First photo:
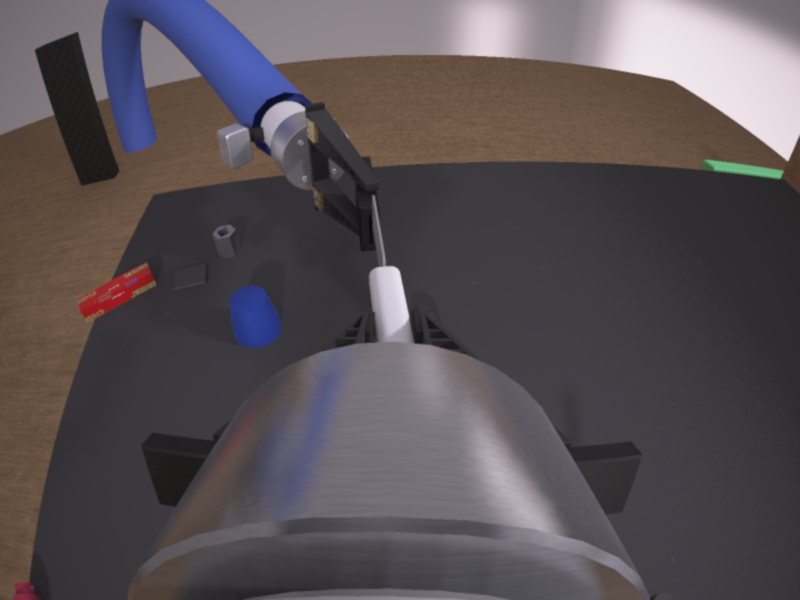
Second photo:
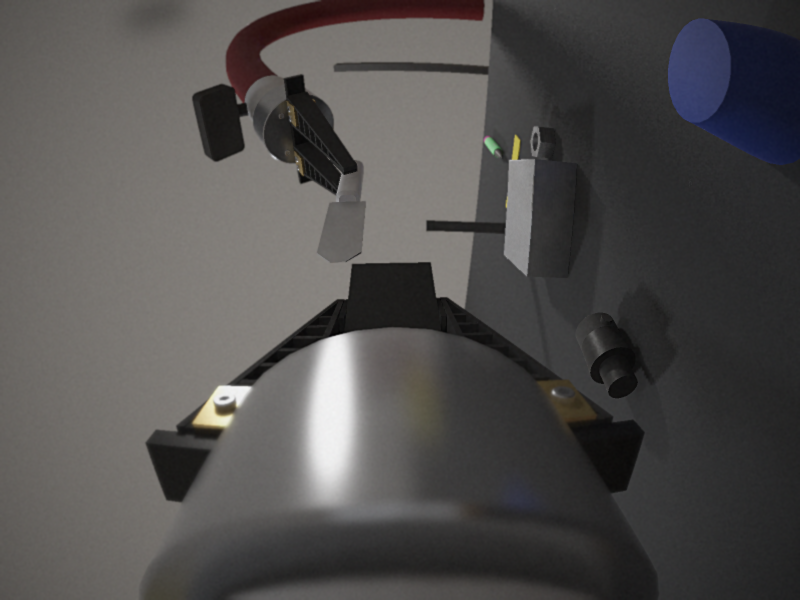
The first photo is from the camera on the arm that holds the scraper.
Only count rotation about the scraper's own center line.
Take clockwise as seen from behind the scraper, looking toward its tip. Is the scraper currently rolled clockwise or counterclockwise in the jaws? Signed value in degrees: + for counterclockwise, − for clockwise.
0
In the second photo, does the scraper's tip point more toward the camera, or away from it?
Toward
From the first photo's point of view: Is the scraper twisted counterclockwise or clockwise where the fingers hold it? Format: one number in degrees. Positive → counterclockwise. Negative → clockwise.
0
